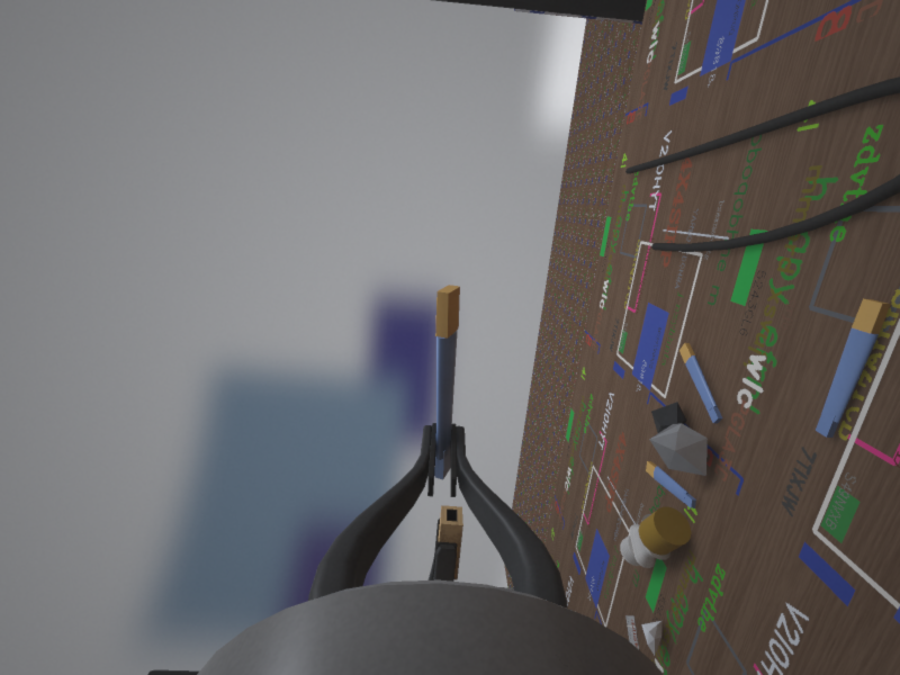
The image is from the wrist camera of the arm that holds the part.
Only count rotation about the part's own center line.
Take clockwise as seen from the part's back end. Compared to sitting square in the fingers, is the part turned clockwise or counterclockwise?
Clockwise
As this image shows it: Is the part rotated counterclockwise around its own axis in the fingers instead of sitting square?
No
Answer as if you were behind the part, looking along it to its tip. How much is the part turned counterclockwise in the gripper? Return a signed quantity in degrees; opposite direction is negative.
-22
